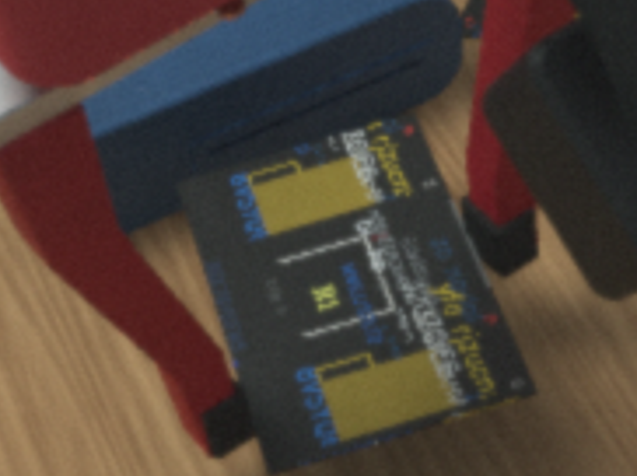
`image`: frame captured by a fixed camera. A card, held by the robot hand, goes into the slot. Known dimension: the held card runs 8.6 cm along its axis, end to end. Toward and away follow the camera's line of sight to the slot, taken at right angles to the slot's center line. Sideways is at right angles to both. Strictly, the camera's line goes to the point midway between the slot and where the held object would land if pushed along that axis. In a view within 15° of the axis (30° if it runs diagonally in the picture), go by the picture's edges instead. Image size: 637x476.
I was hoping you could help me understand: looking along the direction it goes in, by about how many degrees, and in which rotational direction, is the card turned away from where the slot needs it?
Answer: 2° counterclockwise
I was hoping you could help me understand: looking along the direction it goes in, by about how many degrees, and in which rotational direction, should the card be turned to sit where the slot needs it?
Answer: 2° clockwise
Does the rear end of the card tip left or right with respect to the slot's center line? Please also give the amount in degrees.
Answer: left, 11 deg
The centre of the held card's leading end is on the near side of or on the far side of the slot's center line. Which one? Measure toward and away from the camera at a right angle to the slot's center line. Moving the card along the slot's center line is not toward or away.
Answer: near side
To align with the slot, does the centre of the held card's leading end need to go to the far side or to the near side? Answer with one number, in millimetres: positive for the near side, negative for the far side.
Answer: -11.8
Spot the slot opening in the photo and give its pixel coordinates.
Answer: (315, 106)
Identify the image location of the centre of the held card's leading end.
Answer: (295, 148)
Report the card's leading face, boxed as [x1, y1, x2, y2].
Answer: [181, 113, 408, 183]
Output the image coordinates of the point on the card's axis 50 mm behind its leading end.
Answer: (355, 305)
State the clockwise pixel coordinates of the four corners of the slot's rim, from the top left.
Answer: (210, 150), (417, 59), (418, 64), (211, 154)
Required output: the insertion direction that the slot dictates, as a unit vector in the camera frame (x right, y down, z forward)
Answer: [-0.46, -0.62, 0.63]
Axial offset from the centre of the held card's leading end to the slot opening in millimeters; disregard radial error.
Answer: 17.4 mm
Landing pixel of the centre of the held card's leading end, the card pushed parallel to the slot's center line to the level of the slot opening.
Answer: (260, 103)
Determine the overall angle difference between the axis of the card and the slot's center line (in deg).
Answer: 13 deg
